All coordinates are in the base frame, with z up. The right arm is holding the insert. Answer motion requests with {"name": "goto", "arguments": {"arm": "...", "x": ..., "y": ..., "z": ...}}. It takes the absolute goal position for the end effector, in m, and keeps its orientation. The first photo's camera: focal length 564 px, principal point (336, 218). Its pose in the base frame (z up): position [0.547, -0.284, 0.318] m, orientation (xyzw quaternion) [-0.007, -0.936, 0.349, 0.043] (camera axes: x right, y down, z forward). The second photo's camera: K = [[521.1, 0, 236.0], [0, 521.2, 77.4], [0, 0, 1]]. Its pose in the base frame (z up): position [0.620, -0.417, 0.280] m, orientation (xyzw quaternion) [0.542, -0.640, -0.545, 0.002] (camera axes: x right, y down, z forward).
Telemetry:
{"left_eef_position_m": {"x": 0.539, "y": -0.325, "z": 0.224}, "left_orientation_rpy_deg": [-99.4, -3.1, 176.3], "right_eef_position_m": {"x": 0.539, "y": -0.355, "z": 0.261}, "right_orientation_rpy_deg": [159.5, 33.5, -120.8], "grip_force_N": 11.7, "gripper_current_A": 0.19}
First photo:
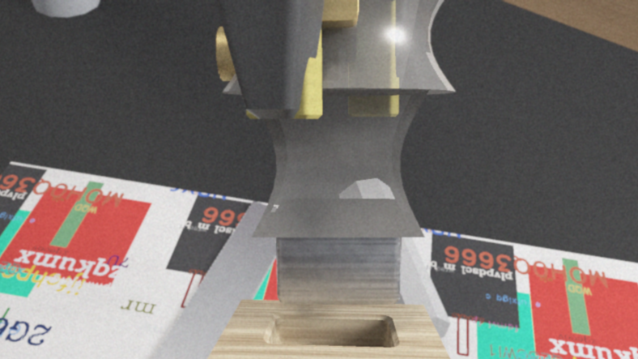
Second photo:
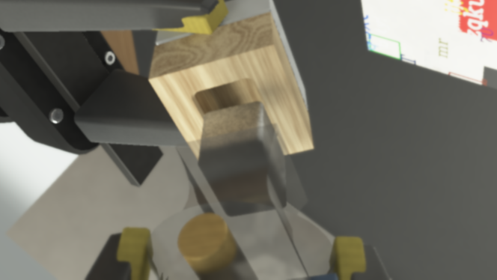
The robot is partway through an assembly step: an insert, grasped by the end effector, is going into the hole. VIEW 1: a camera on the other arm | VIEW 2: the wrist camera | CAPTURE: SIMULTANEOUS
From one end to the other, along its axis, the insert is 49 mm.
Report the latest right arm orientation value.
[159.5, 33.5, -120.8]
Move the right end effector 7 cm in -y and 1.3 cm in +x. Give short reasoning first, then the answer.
Now at {"x": 0.539, "y": -0.355, "z": 0.261}
Move by {"x": 0.013, "y": -0.070, "z": 0.000}
x: 0.539 + 0.013 = 0.552
y: -0.355 - 0.070 = -0.425
z: 0.261 + 0.000 = 0.261
Answer: {"name": "goto", "arguments": {"arm": "right", "x": 0.552, "y": -0.425, "z": 0.261}}
